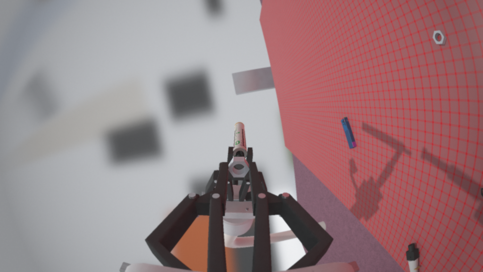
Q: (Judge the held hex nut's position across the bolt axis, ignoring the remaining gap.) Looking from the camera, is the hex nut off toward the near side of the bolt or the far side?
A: Near side

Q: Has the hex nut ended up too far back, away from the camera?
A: No

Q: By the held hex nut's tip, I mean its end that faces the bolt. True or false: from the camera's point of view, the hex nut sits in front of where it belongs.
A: True
